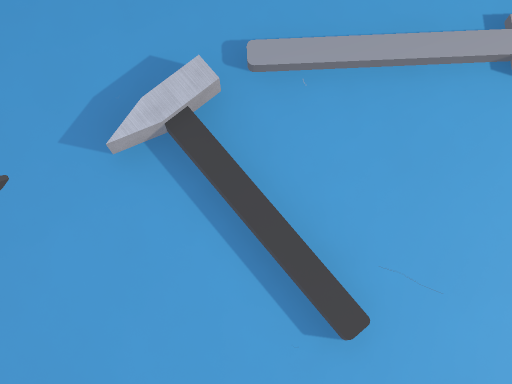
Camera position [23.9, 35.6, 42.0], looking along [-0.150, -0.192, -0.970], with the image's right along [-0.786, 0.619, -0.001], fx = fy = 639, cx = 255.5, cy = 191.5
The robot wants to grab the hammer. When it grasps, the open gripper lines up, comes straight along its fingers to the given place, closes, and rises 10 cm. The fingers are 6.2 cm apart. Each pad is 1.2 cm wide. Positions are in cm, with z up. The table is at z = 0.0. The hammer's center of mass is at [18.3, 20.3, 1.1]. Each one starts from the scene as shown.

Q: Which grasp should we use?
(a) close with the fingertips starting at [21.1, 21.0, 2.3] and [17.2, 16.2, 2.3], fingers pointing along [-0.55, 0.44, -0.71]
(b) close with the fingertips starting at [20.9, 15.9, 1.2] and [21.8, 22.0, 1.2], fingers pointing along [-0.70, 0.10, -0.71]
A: (b)
